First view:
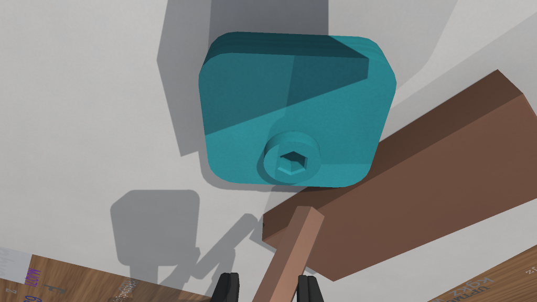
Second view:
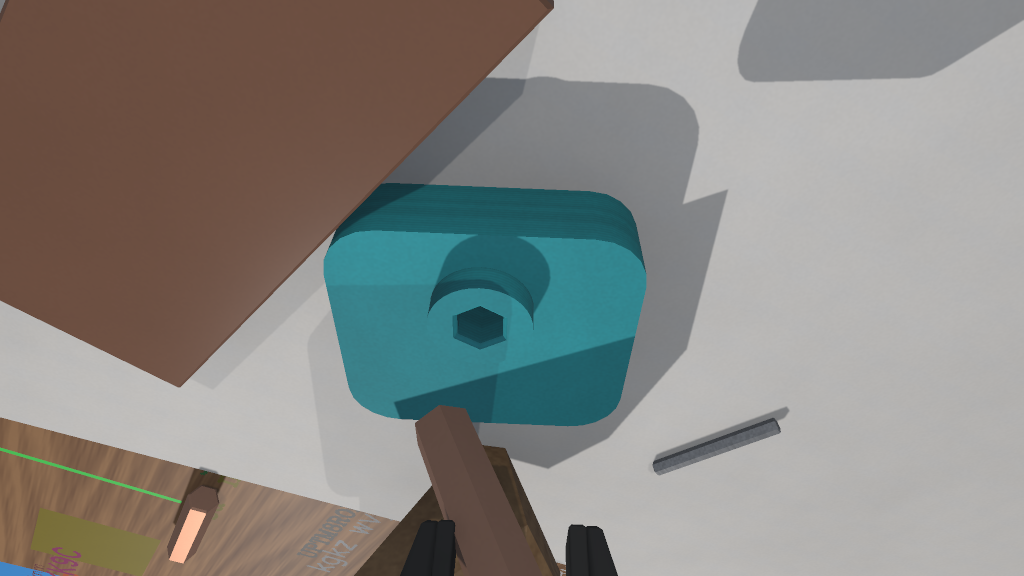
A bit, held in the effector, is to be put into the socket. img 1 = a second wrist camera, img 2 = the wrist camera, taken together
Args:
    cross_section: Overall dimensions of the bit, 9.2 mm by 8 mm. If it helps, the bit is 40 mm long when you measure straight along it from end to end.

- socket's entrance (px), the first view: [292, 163]
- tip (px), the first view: [310, 213]
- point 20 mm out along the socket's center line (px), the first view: [294, 211]
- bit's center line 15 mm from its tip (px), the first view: [290, 260]
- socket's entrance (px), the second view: [479, 328]
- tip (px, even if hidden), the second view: [440, 423]
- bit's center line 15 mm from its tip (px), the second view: [471, 500]
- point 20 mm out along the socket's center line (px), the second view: [471, 419]
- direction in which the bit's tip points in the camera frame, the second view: [-0.37, -0.53, 0.76]
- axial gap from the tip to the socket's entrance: 21 mm
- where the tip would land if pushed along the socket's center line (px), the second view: [453, 328]
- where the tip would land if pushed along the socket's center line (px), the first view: [306, 163]

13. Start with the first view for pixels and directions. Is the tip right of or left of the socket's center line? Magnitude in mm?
5 mm right

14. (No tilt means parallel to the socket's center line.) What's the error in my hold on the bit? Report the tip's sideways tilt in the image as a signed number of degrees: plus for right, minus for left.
24°

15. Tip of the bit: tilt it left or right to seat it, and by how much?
Left by 24°

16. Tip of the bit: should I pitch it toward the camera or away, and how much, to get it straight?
Away, 4°
